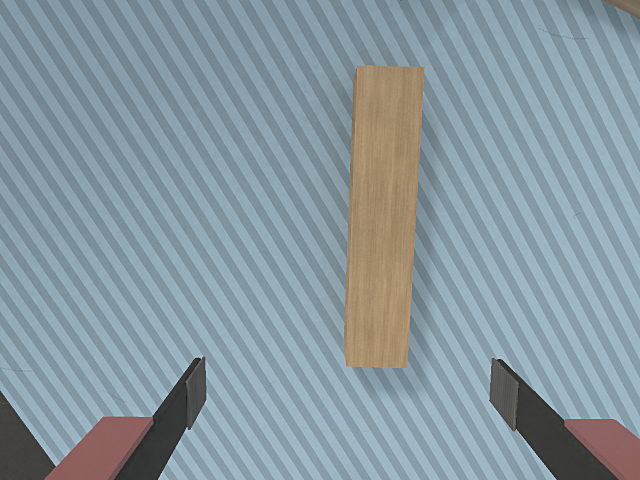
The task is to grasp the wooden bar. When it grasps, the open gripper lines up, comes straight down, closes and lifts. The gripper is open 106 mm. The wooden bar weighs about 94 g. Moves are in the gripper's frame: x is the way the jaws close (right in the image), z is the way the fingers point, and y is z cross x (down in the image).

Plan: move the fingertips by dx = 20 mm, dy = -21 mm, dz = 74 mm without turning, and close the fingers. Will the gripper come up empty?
Yes.
